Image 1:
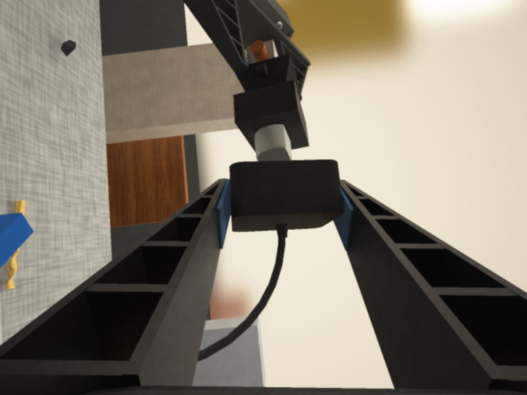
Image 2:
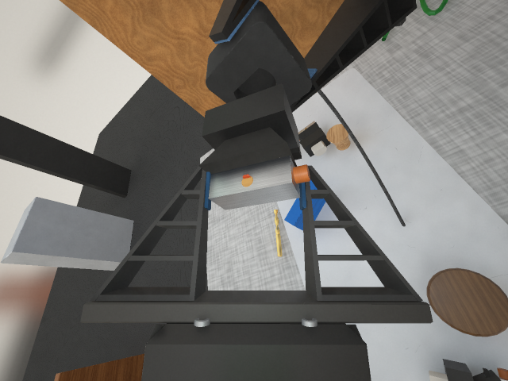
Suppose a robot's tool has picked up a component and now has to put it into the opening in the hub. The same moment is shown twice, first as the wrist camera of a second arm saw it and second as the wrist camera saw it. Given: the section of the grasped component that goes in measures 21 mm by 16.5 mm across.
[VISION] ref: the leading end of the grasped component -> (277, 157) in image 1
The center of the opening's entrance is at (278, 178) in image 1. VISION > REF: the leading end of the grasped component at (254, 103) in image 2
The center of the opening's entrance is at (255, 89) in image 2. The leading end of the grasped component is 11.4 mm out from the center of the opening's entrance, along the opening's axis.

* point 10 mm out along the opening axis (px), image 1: (276, 159)
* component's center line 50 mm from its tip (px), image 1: (269, 74)
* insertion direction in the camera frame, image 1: [0.06, 0.97, -0.25]
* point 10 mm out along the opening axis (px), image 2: (256, 101)
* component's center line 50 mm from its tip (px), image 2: (254, 188)
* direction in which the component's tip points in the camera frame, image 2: [0.00, -0.89, 0.45]
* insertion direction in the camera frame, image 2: [-0.05, -0.86, 0.50]
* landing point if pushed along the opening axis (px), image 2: (253, 90)
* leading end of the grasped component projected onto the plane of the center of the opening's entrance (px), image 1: (279, 179)
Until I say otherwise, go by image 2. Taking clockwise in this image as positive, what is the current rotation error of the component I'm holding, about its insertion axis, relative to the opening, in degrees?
+20°
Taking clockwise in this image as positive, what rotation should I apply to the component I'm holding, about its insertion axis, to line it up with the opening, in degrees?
-20°
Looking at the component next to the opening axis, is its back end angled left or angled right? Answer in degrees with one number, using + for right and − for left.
-3
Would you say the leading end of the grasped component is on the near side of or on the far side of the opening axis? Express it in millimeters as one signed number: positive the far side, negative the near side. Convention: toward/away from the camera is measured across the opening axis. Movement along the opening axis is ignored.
0.1
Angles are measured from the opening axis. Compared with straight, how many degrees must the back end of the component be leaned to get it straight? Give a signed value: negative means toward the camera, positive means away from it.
-3°
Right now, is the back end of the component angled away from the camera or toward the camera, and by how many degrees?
Away from the camera, 3 degrees
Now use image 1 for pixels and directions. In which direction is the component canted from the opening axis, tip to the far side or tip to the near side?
near side
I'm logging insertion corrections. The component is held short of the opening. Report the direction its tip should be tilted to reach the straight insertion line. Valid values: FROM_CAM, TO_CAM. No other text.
FROM_CAM
